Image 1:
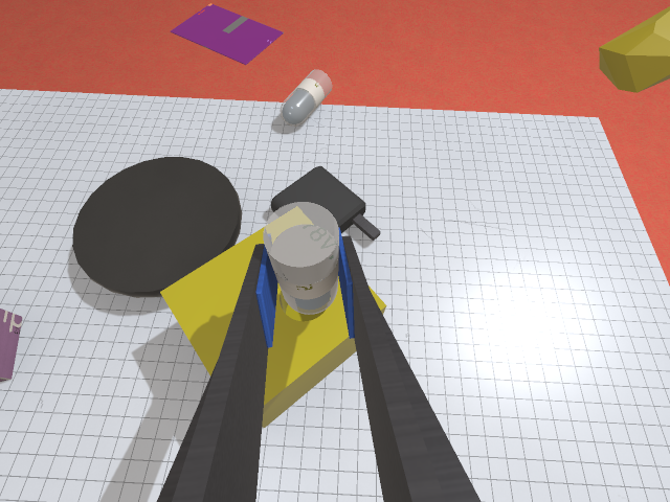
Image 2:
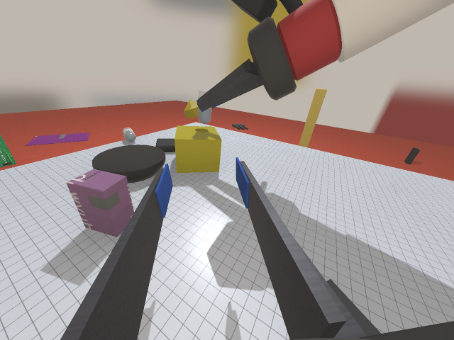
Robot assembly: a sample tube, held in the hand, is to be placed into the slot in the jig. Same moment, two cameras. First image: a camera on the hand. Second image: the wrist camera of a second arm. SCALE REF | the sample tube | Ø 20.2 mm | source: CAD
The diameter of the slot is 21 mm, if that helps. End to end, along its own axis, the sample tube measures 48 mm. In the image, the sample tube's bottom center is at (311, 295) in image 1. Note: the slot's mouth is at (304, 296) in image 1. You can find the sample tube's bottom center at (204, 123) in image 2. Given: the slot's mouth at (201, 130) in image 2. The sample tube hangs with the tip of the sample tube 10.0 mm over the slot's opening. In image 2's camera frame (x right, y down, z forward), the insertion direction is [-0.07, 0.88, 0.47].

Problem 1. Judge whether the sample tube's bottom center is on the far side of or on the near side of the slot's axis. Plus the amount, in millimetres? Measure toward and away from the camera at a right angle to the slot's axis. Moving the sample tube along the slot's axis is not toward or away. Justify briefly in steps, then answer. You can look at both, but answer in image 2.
Image 2: bottom at (204, 123), slot at (201, 130)
Image 1: bottom at (311, 295), slot at (304, 296)
Let g be the gap along the axis, d the offset away from image 2's camera, and s the offset to the right in image 2
s ≈ 4.6 mm
In image 2 it looks 9.9 mm out along the axis: 0.96 g + 0.27 d = 9.9
In image 1 it looks 2.6 mm across the axis (right is positive): 0.94 d + 0.33 s = 2.6
Solving: g = 10.0 mm, d = 1.2 mm
=> 1.2 mm to the far side

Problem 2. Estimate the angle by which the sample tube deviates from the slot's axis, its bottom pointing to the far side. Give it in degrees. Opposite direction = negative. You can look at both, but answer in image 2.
0

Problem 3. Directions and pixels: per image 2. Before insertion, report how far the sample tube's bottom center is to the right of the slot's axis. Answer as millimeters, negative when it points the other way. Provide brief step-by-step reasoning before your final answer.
Bottom at (204, 123), slot at (201, 130)
Gap along the axis ≈ 10.0 mm
Pushed straight in, it lands at (204, 130)
Its miss has a component of 2.9 px right
Scale that way ≈ 0.63 px/mm
Offset = 2.9 / 0.63 = 4.6 mm
=> 4.6

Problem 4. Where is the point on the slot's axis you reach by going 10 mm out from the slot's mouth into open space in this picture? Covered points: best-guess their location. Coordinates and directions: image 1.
(302, 287)

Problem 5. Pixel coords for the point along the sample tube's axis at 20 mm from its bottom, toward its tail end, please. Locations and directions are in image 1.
(308, 275)

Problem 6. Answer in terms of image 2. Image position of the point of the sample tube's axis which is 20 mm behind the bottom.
(204, 110)

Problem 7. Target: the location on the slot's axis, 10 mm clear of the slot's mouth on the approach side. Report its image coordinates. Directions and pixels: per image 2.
(201, 123)

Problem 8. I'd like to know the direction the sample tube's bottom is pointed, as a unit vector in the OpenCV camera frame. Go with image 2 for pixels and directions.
[-0.07, 0.88, 0.47]

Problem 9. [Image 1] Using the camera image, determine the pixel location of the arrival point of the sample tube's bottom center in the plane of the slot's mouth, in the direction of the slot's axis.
(312, 304)
